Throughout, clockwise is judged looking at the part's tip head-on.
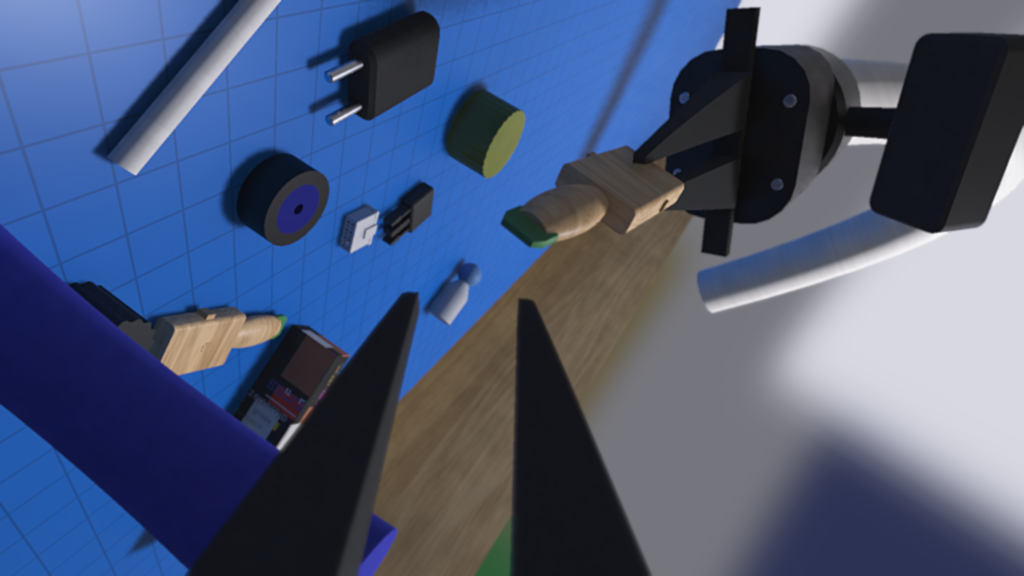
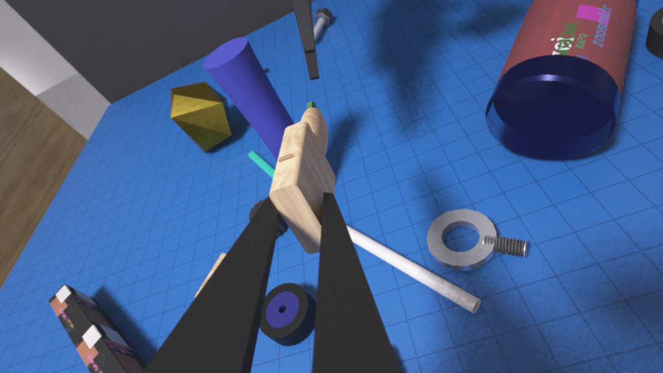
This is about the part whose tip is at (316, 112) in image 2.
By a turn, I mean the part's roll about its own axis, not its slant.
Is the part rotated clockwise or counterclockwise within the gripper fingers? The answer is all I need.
clockwise
